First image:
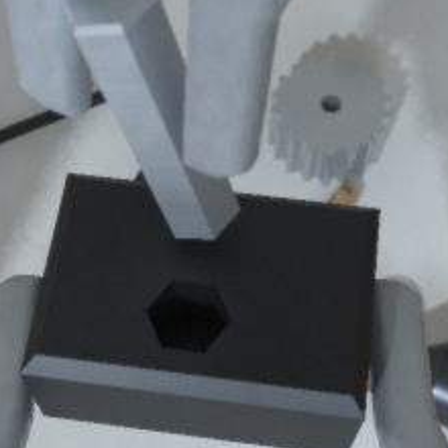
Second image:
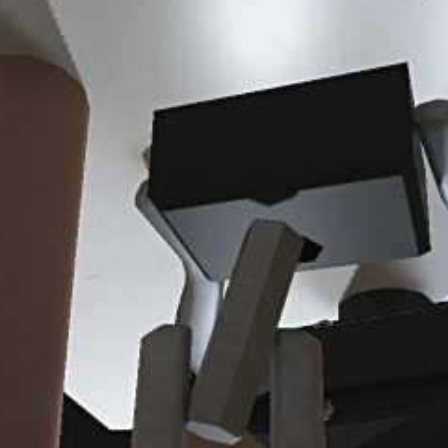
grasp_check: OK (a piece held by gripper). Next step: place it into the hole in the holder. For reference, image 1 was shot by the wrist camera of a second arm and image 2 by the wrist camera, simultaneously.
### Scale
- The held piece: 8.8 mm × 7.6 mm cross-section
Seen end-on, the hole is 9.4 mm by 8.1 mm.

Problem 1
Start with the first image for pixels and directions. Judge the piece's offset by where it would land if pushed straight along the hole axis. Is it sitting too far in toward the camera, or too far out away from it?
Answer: Too far out away from it
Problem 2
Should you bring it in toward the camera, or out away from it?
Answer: In toward the camera
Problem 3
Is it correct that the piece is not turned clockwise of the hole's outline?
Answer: No
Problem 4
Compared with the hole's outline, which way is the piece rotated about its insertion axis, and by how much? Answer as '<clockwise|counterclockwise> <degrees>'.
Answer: clockwise 2
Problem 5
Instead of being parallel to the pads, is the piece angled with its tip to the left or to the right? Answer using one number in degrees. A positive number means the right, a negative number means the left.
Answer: +15
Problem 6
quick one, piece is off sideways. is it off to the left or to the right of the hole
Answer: to the right
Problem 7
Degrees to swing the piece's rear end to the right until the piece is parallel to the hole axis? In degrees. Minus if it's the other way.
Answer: +14
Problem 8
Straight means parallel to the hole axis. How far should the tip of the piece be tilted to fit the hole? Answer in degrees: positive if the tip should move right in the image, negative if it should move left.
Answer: -14°
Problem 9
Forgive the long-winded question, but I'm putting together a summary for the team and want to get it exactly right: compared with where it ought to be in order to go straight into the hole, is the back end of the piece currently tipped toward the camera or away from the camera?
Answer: Away
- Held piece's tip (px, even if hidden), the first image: (203, 212)
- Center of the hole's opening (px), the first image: (188, 315)
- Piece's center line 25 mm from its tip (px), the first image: (129, 44)
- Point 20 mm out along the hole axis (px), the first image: (182, 222)
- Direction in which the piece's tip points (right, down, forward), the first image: [0.26, 0.48, 0.84]
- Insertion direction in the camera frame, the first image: [0.01, 0.40, 0.91]
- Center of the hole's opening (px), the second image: (294, 250)
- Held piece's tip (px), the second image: (275, 233)
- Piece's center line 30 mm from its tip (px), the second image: (211, 430)
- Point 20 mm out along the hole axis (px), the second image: (294, 371)
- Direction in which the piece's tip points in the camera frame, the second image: [0.29, -0.90, 0.33]
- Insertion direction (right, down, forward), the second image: [0.03, -0.93, 0.36]
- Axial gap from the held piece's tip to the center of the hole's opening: 3.3 mm
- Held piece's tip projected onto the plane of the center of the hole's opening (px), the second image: (275, 213)
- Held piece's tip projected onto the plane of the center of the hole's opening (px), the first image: (203, 227)
